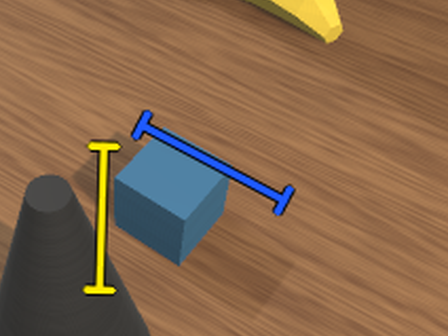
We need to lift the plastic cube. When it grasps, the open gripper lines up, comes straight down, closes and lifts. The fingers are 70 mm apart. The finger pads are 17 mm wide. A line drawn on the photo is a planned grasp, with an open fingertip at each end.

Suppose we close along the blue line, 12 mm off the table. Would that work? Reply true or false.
false
